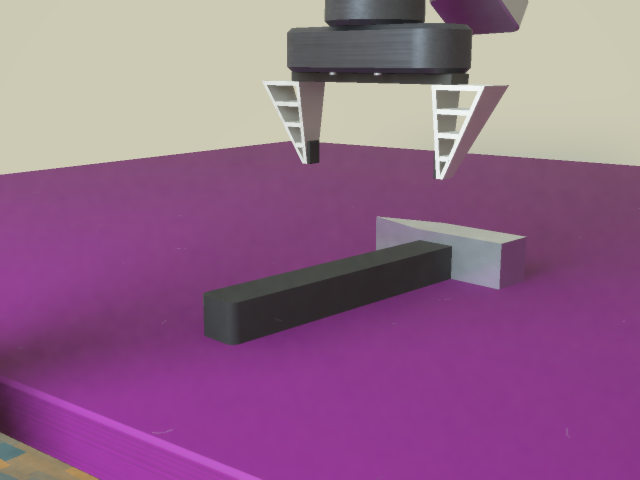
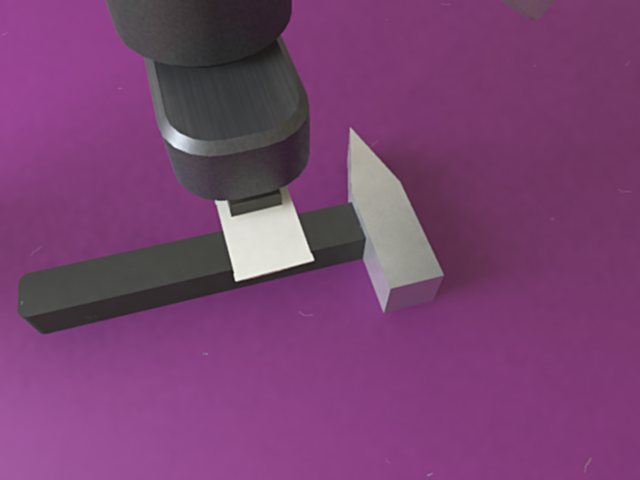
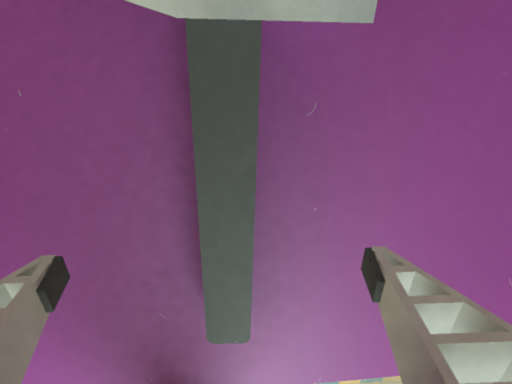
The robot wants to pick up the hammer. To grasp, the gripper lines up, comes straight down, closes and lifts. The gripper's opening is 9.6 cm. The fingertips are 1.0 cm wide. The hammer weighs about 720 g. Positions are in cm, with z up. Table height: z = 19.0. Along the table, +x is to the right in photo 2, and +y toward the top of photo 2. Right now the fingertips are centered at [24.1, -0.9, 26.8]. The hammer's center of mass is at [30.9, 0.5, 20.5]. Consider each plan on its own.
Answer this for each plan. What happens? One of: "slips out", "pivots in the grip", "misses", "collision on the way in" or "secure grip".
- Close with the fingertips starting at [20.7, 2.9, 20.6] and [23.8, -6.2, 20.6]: pivots in the grip
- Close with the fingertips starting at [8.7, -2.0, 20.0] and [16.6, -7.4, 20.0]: slips out
